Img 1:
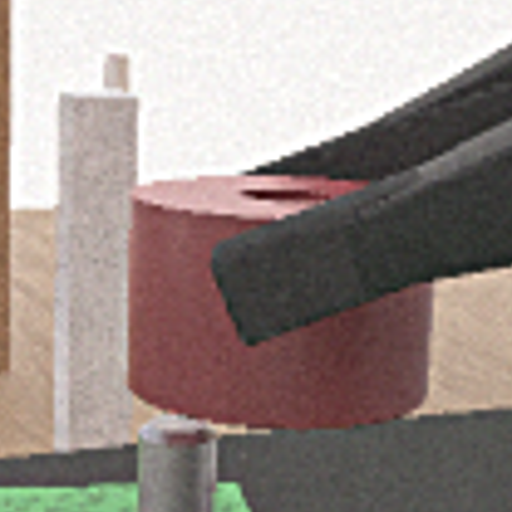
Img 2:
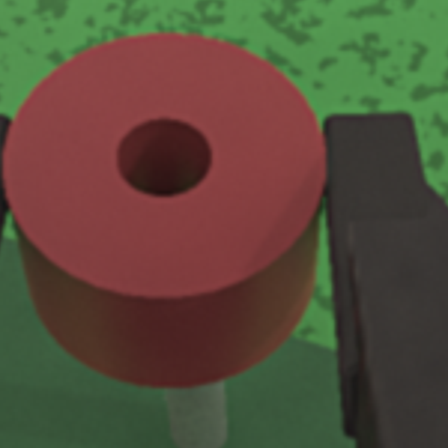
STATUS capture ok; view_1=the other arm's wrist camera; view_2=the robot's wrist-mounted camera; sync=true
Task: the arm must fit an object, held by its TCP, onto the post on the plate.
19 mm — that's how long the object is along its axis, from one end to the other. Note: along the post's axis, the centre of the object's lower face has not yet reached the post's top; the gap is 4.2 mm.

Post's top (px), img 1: (178, 422)
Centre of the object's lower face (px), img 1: (277, 387)
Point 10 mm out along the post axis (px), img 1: (181, 325)
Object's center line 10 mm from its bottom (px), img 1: (281, 288)
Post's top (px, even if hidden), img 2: (175, 203)
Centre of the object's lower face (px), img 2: (171, 260)
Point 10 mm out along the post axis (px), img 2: (170, 152)
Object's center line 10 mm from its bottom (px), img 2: (167, 209)
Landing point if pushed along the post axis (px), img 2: (173, 280)
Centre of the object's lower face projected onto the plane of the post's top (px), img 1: (275, 427)
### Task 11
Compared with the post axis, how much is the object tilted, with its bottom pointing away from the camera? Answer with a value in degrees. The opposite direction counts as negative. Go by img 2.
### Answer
0
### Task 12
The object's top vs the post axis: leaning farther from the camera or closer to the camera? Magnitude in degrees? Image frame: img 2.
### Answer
0°
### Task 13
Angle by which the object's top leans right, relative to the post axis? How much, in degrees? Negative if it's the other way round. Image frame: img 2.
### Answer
1
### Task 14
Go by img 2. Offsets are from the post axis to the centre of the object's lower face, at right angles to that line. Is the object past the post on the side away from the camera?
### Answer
No
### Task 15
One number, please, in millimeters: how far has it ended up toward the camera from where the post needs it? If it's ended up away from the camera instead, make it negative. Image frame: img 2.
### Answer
+10 mm
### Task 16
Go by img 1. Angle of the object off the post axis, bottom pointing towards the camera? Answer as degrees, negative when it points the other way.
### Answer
1
